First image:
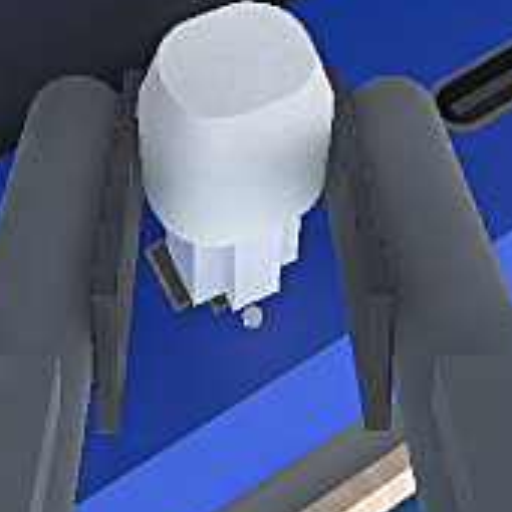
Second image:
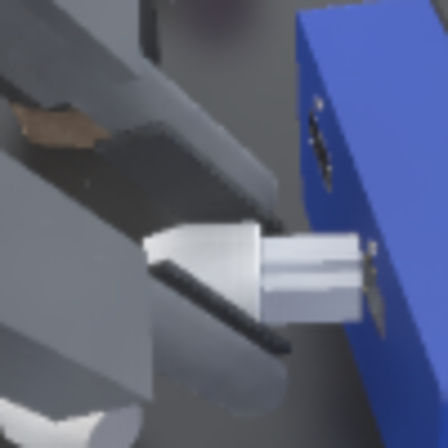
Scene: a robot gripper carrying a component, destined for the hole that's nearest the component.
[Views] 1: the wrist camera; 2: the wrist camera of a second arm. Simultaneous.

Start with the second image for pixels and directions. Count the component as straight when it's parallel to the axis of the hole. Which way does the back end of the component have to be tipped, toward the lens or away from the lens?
Toward the lens
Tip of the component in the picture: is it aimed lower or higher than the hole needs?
lower
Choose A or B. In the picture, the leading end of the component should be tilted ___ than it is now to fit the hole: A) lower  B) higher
B
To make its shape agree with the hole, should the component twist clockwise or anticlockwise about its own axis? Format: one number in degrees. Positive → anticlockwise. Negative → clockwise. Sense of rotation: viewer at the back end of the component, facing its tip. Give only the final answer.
2.3
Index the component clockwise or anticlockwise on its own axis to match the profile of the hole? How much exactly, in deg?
2.3 degrees anticlockwise
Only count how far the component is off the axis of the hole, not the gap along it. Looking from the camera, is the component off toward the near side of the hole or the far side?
Near side
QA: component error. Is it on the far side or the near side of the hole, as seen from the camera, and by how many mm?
Near side, 0.8 mm
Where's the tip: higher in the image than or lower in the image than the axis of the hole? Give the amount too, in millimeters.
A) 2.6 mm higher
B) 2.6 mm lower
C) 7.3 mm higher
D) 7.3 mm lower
A
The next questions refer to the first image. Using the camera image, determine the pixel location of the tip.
x=231, y=256
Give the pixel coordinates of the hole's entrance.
x=213, y=248
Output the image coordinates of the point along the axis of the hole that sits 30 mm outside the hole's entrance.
x=163, y=93
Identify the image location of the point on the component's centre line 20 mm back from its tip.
x=234, y=142
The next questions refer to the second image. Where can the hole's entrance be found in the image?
x=372, y=293
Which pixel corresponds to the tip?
x=360, y=277
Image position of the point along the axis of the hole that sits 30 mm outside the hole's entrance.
x=177, y=324
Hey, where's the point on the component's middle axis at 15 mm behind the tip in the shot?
x=261, y=281
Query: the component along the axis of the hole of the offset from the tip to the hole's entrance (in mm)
1.5
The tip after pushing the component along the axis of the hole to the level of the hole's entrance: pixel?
x=370, y=275
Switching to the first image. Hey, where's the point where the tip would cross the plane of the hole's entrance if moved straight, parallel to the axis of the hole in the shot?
x=233, y=262
